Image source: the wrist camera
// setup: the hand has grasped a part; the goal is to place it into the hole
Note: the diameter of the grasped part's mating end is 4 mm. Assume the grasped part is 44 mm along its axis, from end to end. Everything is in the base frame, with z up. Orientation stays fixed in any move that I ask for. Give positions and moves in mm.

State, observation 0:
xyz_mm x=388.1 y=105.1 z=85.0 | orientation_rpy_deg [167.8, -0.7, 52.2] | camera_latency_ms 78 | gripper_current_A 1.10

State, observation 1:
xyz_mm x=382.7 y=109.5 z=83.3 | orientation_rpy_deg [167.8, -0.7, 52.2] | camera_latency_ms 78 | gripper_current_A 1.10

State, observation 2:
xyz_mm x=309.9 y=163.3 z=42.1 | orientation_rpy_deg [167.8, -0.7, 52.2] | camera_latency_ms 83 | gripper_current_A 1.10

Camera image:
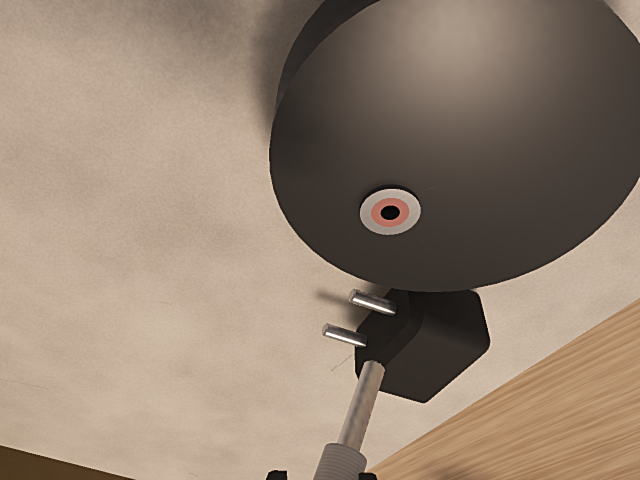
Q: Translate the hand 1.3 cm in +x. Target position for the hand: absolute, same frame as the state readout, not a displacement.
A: x=322.9 y=163.3 z=42.1
